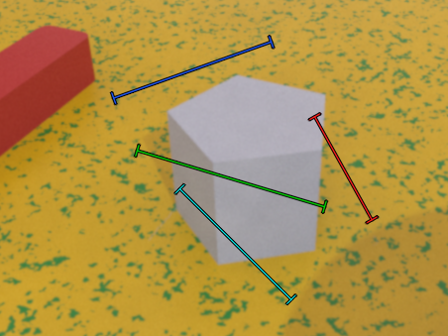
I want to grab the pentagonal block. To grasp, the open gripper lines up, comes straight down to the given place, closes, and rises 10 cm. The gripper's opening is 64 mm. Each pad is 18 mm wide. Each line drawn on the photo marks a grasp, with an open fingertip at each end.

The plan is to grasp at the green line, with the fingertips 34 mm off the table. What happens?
It slips out as the fingers close.
